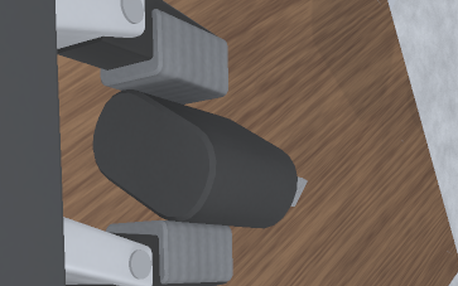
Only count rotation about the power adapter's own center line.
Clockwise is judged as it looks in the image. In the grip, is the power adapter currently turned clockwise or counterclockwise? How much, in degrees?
Clockwise, 32°
